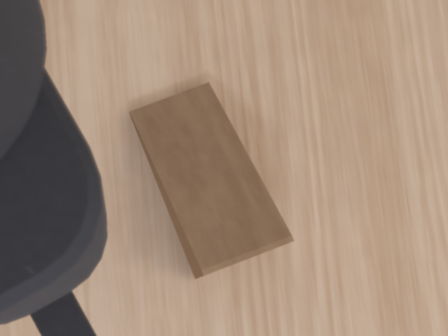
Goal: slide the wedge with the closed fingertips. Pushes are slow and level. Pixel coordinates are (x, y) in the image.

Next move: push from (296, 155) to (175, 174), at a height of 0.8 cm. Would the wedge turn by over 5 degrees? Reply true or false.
true

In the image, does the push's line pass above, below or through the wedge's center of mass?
Above it

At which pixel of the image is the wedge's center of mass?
(213, 197)

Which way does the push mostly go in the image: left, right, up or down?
left
